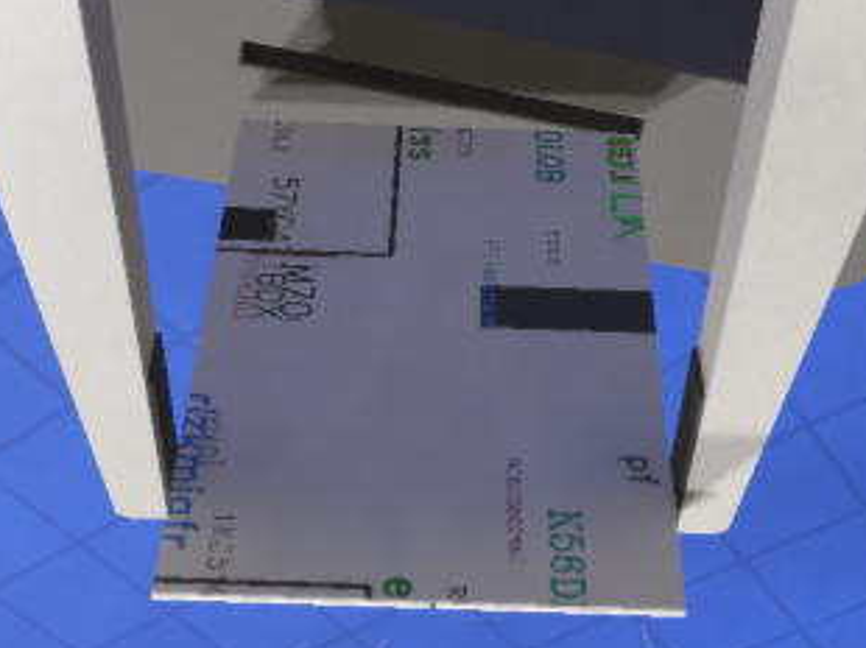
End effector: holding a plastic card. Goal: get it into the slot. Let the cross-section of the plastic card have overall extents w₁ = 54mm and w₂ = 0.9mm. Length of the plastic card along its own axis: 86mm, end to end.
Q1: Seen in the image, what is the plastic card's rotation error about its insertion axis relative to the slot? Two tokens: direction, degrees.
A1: anticlockwise 10.0

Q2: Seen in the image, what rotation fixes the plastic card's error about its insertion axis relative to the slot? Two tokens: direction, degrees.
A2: clockwise 10.0

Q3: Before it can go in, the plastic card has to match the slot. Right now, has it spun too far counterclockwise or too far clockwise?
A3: counterclockwise

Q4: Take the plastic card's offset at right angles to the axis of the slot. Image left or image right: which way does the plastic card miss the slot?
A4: Image left

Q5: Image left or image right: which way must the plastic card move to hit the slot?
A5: Image right

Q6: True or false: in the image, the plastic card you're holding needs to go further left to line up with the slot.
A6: False

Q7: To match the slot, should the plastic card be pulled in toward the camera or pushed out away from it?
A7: Pulled in

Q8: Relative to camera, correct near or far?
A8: Near
